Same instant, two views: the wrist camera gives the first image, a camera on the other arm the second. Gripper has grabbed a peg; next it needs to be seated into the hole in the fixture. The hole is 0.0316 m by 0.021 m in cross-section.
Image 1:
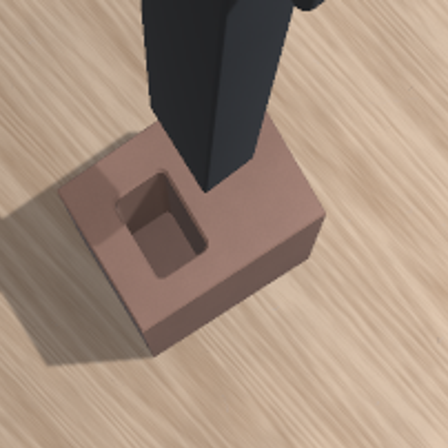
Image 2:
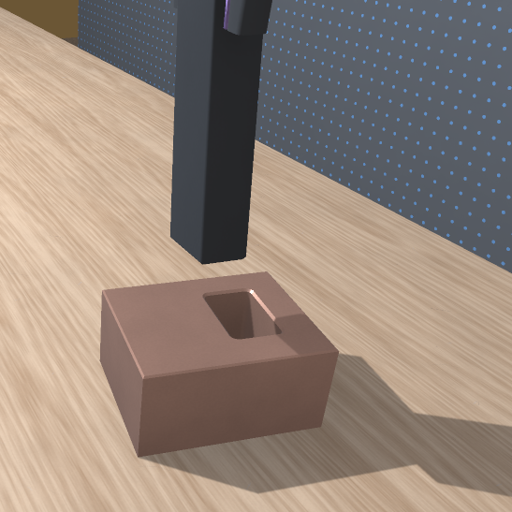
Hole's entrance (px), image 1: (160, 224)
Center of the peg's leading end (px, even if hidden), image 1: (202, 132)
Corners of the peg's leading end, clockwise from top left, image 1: (154, 108), (198, 73), (249, 157), (205, 190)
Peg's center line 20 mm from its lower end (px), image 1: (205, 91)
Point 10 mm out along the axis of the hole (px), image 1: (157, 209)
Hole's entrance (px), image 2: (242, 312)
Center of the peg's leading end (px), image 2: (206, 249)
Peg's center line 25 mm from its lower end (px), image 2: (209, 184)
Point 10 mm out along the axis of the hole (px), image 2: (245, 291)
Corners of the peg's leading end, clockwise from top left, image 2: (173, 239), (210, 235), (242, 259), (202, 264)
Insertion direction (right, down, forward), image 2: [-0.01, 0.88, 0.48]
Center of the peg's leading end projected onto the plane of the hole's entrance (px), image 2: (198, 319)
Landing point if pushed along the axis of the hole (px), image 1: (204, 191)
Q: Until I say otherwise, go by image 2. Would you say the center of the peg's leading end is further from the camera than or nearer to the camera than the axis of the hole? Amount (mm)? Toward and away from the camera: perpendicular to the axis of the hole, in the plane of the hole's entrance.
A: 9.3 mm nearer
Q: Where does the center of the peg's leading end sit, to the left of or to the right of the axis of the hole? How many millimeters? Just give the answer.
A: 16.5 mm left
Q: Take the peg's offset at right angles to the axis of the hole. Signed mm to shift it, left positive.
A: -16.5 mm
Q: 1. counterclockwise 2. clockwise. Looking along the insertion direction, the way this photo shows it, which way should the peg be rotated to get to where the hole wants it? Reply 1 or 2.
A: 2
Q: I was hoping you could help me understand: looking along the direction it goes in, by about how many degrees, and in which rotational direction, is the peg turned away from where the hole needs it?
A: 3° counterclockwise
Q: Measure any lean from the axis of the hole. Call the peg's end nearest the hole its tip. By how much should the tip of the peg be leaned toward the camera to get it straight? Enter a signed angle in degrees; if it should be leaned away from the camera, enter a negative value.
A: -7°
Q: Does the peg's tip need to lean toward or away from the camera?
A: It needs to lean away from the camera.
